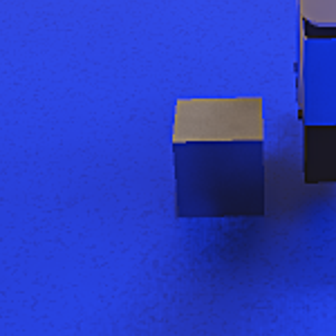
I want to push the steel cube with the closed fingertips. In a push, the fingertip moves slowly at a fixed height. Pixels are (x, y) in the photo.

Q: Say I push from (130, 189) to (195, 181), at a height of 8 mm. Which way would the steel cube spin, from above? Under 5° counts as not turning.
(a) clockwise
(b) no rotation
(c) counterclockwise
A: b
